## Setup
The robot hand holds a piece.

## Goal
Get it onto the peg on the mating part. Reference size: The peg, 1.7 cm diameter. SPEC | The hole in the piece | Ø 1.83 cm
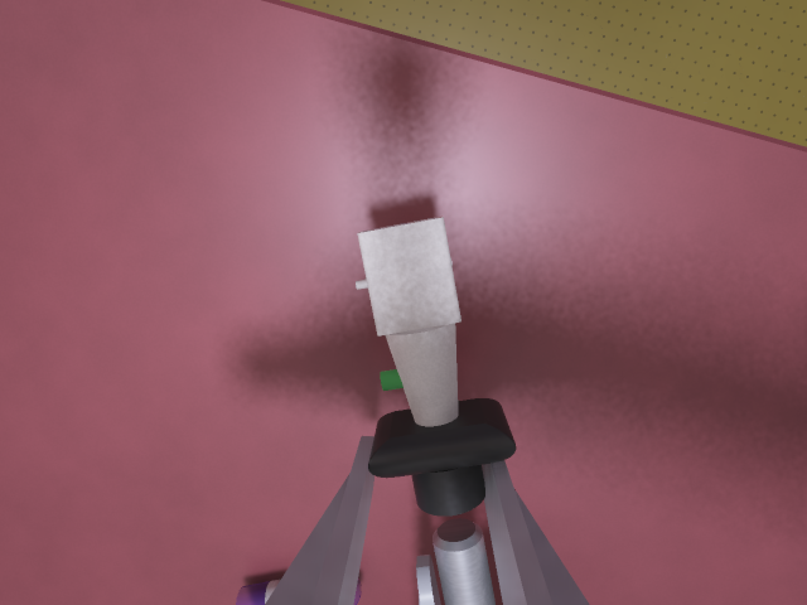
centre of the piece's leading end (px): [451, 496]
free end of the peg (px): [456, 529]
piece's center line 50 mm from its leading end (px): [424, 351]
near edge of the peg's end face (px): [458, 541]
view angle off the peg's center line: 57°
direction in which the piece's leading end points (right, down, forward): [0.18, 0.97, 0.15]
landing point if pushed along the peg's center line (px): [457, 529]
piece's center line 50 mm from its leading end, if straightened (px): [424, 351]
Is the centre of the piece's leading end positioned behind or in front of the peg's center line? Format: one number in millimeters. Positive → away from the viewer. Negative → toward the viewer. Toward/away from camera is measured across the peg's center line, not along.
0
